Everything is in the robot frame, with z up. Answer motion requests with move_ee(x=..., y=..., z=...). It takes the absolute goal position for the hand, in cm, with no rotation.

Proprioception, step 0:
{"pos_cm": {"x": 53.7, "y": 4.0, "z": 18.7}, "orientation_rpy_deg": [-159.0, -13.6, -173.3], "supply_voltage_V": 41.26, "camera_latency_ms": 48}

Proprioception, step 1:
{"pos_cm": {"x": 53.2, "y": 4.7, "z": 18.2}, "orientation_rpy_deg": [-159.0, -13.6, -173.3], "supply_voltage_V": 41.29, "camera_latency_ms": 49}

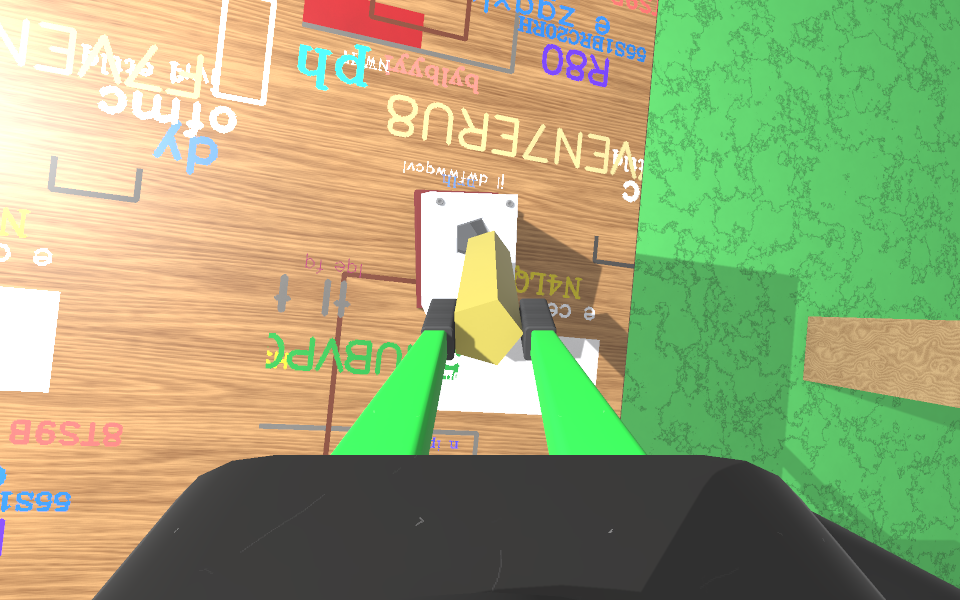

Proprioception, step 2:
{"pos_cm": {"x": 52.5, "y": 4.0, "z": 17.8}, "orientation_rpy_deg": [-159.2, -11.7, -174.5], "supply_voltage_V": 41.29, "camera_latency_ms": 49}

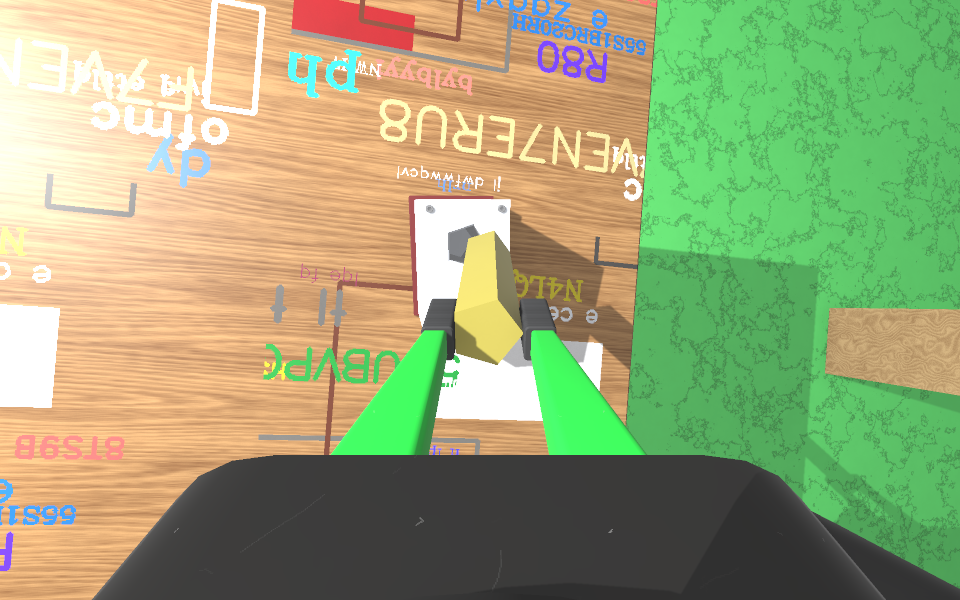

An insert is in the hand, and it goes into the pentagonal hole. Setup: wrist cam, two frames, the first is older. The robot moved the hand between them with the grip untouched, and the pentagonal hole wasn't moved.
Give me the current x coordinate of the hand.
52.5 cm

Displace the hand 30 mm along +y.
move_ee(x=52.5, y=7.0, z=17.8)

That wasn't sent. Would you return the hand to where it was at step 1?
move_ee(x=53.2, y=4.7, z=18.2)
